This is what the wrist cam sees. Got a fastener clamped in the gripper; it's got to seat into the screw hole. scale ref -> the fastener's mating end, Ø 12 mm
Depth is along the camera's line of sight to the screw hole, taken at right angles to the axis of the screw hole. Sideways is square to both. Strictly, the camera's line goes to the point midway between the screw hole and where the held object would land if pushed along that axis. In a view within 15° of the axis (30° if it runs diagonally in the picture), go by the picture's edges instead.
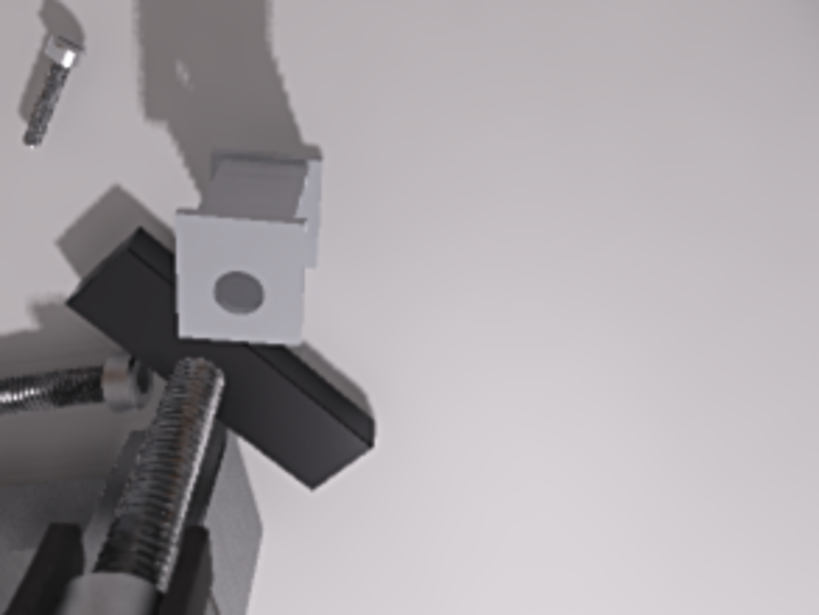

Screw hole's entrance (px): (238, 293)
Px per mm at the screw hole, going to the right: 4.0
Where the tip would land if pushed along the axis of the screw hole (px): (225, 306)
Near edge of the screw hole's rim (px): (246, 273)
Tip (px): (197, 377)
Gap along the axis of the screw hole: 28.7 mm
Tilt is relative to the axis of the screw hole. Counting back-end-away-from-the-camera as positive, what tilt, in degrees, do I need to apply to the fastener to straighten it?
-3 degrees
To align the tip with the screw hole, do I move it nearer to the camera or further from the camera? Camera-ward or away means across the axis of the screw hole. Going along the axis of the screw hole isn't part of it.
Nearer
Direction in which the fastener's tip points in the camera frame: [-0.01, -0.48, 0.88]
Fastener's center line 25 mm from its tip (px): (167, 464)
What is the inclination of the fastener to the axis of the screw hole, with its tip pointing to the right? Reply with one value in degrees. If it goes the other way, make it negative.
-1
